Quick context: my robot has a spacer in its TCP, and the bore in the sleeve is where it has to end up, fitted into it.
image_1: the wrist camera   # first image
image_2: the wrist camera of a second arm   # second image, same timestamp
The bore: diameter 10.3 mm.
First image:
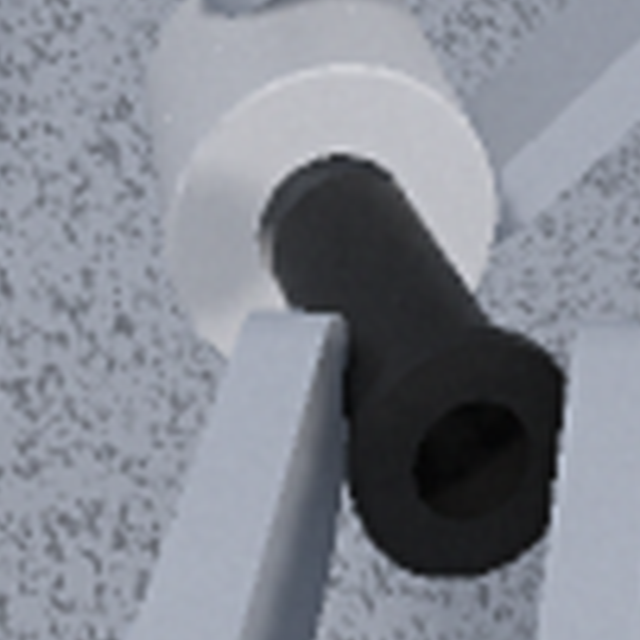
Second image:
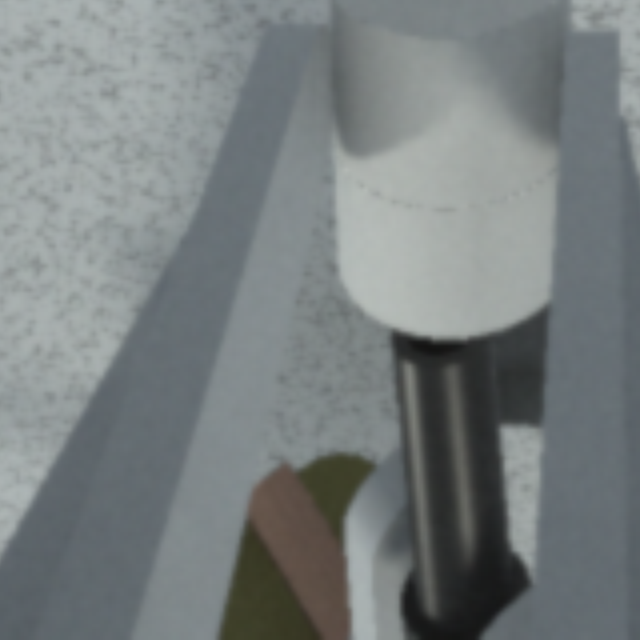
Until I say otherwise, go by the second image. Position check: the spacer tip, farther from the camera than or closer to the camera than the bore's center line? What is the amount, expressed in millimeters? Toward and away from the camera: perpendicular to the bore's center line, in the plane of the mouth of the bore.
Closer, 0.9 mm

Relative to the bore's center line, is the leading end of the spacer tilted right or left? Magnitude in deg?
Left, 4°

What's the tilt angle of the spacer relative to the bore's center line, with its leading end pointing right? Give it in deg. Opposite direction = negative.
-4

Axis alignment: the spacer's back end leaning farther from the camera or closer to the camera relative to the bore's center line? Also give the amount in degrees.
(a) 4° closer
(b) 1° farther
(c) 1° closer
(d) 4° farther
a

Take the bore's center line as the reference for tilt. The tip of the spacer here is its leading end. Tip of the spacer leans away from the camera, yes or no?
Yes
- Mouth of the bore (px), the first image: (335, 229)
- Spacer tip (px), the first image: (346, 247)
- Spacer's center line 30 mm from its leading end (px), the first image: (471, 459)
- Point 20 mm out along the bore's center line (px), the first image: (375, 354)
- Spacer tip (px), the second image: (441, 332)
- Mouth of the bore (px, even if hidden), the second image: (456, 253)
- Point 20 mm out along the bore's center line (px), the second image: (459, 431)
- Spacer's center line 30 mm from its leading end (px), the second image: (467, 609)
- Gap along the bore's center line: 7.8 mm
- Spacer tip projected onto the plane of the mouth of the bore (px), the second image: (439, 261)
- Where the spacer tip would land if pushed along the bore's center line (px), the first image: (332, 203)
